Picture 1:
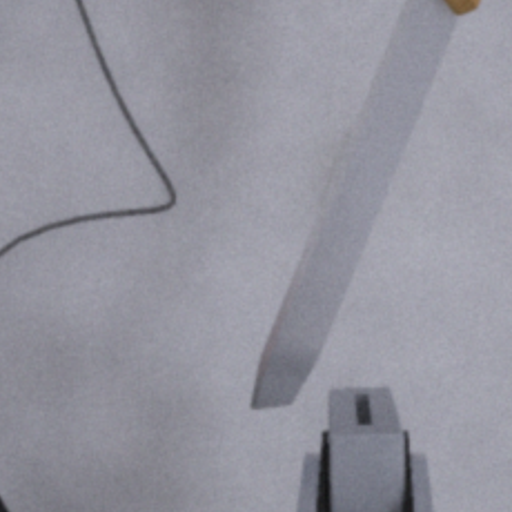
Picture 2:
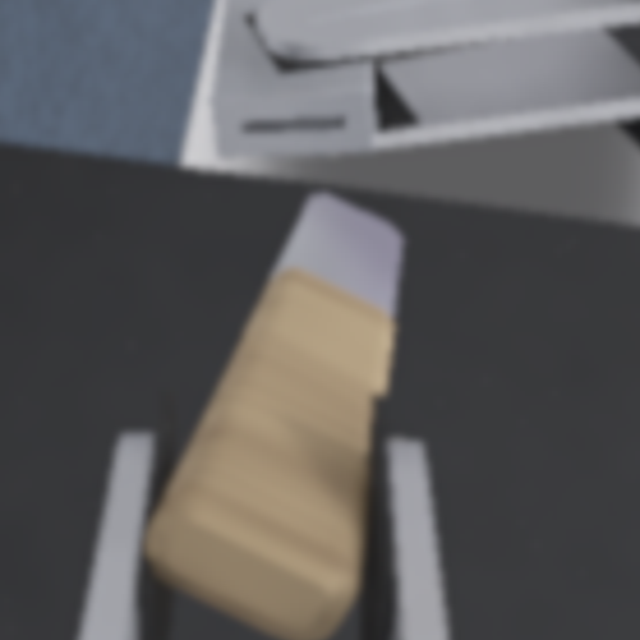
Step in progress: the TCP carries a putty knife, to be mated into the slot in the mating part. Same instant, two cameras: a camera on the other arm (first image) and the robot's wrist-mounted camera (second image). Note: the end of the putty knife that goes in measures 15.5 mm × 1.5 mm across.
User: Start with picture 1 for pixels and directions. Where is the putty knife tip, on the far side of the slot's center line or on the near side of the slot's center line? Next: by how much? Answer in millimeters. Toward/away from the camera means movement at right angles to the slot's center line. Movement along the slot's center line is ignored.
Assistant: near side, 9.1 mm
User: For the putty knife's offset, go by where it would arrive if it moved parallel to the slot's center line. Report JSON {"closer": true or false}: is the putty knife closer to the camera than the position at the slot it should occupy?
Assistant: {"closer": true}
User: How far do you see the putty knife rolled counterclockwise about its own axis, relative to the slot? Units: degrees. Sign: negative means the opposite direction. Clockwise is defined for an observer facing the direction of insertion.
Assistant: -28
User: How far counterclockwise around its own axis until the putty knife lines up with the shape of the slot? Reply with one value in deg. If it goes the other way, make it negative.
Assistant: 28
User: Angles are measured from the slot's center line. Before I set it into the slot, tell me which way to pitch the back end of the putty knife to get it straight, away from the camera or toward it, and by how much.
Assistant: Toward the camera by 2°
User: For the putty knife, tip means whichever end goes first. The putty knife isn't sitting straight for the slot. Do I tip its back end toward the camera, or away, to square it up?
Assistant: Toward
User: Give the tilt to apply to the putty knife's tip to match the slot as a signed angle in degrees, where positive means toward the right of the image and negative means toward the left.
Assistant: +24°
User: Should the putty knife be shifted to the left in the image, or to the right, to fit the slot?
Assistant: It should be shifted to the right.
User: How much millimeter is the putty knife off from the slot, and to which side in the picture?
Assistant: 14.6 mm to the left
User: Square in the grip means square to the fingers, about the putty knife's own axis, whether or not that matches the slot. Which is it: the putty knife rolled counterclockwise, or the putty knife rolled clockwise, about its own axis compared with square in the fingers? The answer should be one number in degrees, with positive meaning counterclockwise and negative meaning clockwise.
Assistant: -25
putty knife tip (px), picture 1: (271,406)
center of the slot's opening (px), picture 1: (363,408)
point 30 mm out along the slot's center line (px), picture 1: (359,227)
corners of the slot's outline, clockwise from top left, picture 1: (354,394), (367,393), (373,425), (357,425)
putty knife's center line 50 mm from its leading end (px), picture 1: (397,98)
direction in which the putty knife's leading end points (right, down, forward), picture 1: [-0.37, 0.91, 0.17]
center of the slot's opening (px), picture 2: (293,125)
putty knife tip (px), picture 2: (358,212)
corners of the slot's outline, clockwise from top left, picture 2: (240,121), (344,116), (345,129), (242,134)
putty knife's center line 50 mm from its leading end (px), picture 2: (337,282)
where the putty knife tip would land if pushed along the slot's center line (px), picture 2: (357,198)
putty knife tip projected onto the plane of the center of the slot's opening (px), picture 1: (272,430)
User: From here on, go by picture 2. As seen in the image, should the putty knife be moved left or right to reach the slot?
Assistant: Left
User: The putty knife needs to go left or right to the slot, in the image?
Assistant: Left
